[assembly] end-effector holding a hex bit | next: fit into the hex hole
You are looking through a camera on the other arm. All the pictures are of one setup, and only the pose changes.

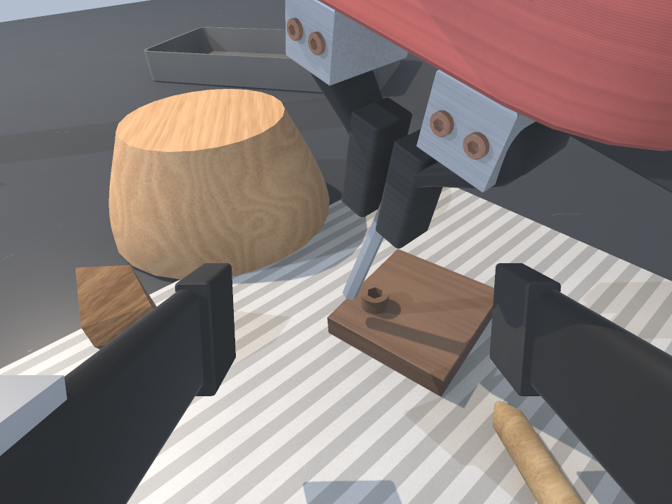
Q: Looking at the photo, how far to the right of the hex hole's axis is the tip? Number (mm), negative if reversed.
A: -9.2

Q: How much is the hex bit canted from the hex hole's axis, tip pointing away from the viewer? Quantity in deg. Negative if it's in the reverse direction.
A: 0

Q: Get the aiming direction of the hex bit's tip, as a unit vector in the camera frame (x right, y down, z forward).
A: [-0.29, 0.74, 0.60]

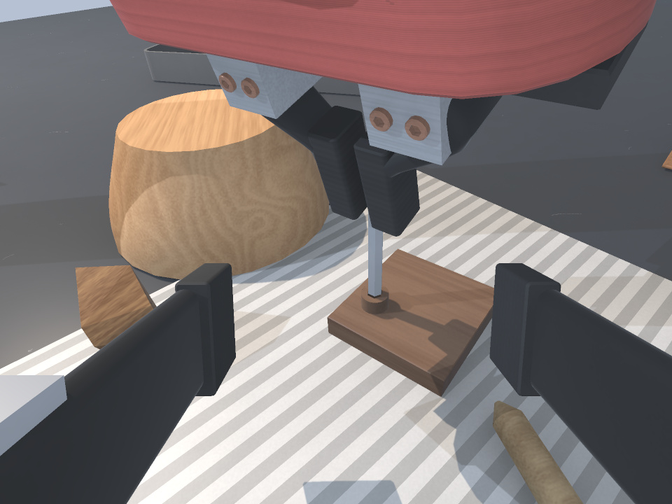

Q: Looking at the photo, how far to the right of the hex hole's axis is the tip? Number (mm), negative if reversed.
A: 0.0

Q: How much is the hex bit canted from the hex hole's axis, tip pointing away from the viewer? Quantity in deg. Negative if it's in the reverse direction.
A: 0

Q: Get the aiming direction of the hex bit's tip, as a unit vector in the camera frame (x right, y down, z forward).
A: [0.04, 0.79, 0.62]

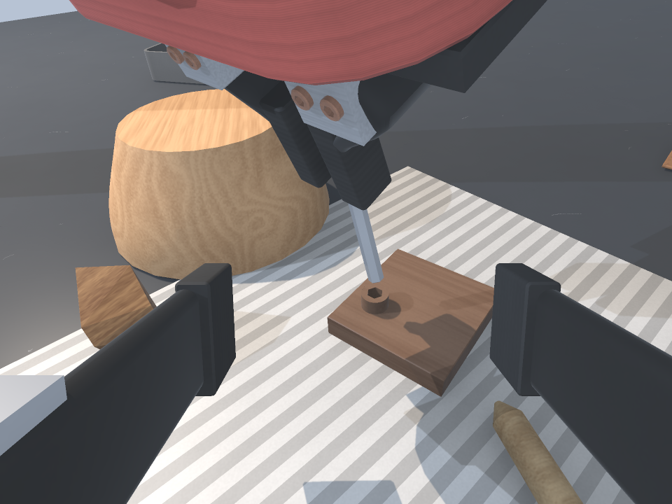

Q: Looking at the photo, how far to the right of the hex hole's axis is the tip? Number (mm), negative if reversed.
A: 0.4

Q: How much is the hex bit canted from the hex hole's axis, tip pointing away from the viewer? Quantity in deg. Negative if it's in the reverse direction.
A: -12

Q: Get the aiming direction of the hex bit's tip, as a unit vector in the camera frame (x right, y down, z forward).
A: [0.25, 0.87, 0.42]

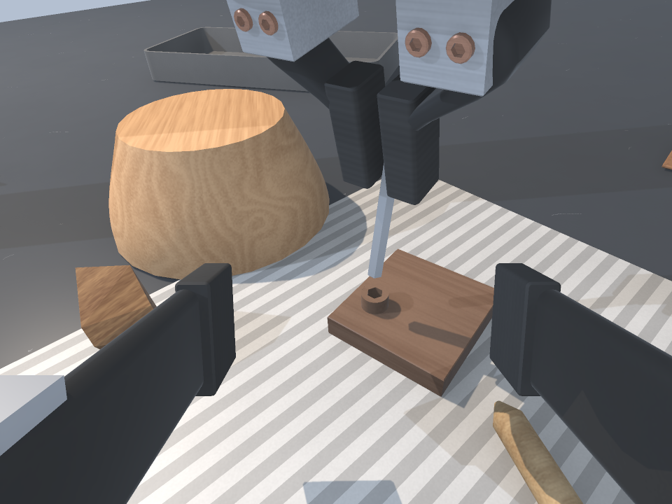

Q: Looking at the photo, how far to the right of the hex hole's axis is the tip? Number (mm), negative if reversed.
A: -0.2

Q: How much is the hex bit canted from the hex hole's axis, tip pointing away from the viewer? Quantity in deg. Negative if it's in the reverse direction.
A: -3

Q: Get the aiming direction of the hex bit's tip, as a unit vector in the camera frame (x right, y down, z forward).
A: [-0.08, 0.81, 0.57]

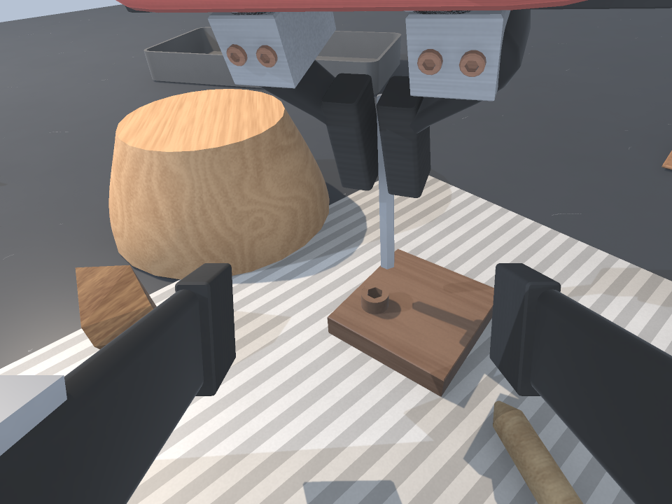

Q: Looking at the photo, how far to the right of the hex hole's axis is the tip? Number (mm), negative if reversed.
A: 4.3

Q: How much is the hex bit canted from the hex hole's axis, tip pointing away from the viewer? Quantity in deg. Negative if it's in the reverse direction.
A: 0

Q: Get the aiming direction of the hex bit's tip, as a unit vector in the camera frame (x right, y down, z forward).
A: [0.08, 0.79, 0.61]

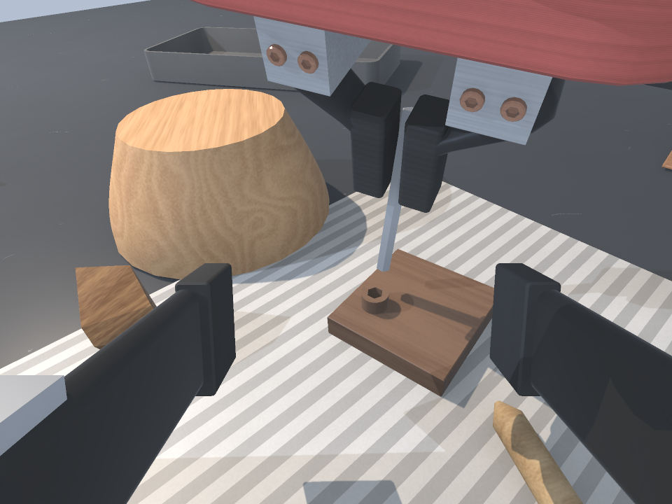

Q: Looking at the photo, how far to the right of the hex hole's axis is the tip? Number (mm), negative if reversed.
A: 2.8

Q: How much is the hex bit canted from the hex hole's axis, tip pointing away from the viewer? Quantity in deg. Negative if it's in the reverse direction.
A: 3

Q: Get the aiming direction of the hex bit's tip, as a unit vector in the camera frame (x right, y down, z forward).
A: [-0.06, 0.75, 0.66]

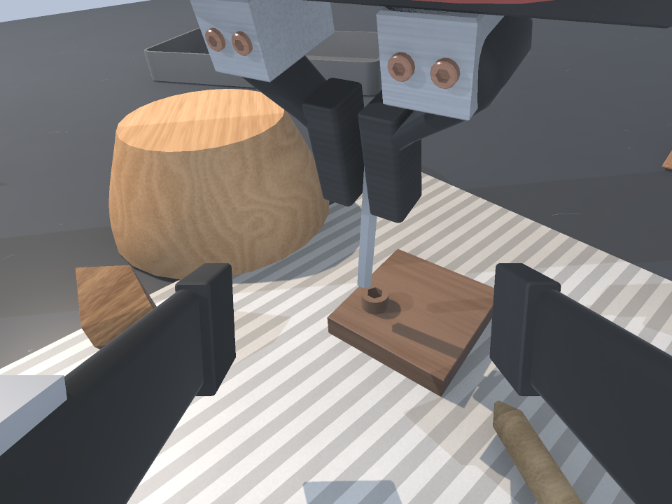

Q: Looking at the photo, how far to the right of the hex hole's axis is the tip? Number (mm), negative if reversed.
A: -3.8

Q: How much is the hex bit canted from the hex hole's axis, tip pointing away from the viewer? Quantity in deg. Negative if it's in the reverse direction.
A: 2

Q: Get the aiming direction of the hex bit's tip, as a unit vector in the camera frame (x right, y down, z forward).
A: [-0.02, 0.76, 0.65]

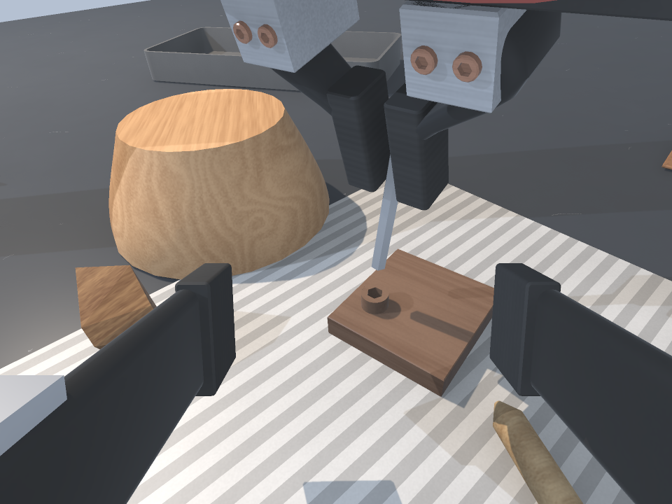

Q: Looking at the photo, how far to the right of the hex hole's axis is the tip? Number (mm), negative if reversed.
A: 1.0

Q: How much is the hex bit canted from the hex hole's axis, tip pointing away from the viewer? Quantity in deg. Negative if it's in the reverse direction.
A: 5

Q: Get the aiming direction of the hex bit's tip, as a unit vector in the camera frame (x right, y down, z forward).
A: [-0.07, 0.72, 0.69]
